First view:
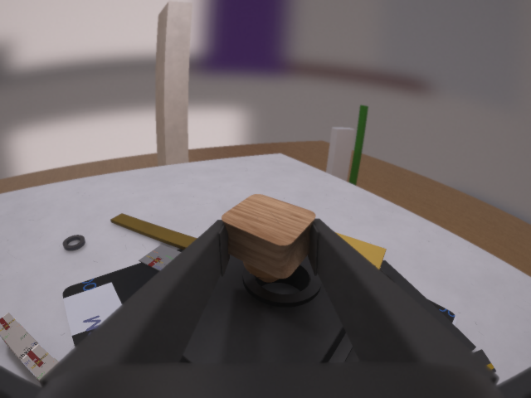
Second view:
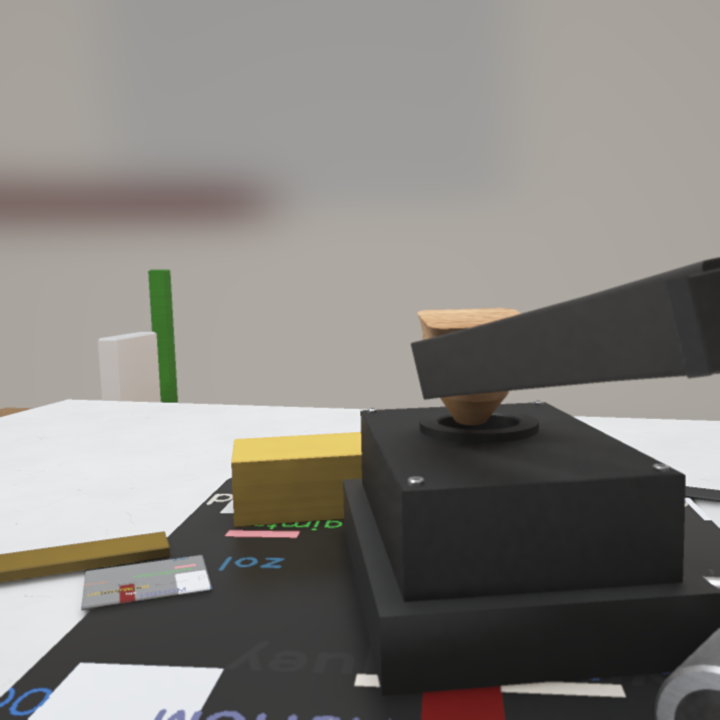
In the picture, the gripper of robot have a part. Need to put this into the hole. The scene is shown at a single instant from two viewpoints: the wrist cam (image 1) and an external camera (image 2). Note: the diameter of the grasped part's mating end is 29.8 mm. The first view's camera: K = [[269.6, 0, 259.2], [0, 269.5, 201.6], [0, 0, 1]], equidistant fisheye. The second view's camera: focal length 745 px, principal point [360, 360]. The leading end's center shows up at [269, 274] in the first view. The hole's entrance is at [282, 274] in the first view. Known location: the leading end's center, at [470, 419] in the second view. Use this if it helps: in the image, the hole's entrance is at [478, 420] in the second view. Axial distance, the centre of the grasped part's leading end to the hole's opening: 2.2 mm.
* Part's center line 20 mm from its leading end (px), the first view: [269, 249]
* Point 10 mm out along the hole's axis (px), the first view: [284, 261]
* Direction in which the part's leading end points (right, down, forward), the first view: [0.03, 0.86, 0.52]
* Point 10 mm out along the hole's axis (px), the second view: [478, 397]
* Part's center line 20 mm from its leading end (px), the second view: [472, 372]
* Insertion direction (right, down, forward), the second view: [0.03, 0.99, 0.12]
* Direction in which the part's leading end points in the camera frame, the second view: [0.01, 0.96, 0.27]
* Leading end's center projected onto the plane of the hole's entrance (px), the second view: [470, 424]
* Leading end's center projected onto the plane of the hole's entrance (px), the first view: [268, 277]
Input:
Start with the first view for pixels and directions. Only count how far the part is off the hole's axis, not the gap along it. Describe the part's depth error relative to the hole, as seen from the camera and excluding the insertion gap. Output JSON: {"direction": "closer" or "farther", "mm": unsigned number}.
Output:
{"direction": "closer", "mm": 4}
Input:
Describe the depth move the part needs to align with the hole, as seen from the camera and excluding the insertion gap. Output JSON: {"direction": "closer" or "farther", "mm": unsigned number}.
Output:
{"direction": "farther", "mm": 4}
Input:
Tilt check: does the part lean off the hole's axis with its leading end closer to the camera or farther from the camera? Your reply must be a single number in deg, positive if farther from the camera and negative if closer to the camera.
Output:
8
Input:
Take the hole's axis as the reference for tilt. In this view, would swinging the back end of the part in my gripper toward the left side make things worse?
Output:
Yes
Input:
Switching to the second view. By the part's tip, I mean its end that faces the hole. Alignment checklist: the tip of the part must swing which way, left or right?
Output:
right
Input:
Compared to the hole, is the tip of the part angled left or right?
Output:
Left.
